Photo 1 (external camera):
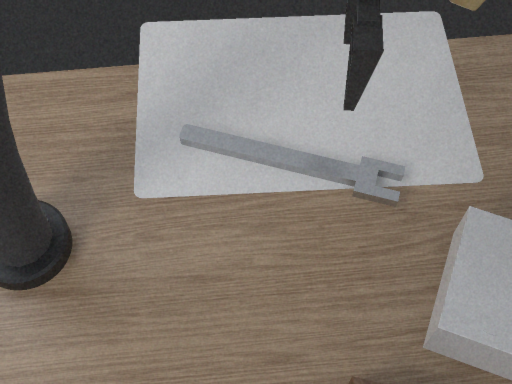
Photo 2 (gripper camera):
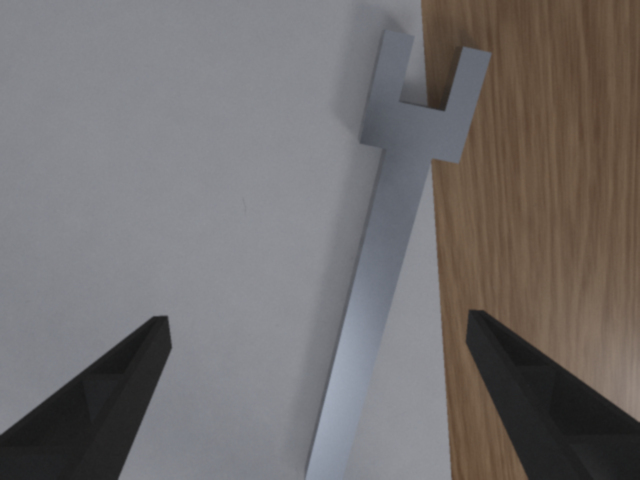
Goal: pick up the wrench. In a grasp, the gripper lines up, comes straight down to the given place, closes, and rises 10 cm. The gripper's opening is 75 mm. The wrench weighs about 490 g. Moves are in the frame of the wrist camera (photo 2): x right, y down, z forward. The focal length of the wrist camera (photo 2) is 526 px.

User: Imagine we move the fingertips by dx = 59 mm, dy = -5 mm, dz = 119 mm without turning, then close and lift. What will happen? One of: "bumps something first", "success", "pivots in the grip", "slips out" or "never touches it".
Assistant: bumps something first

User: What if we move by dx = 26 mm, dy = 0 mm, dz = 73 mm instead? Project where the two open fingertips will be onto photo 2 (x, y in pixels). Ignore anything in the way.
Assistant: (290, 299) and (481, 295)

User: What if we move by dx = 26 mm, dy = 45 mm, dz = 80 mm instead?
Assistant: (290, 408) and (475, 404)

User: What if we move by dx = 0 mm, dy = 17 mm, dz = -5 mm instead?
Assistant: (164, 404) and (472, 398)

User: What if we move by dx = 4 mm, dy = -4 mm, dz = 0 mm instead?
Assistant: (185, 317) and (481, 311)
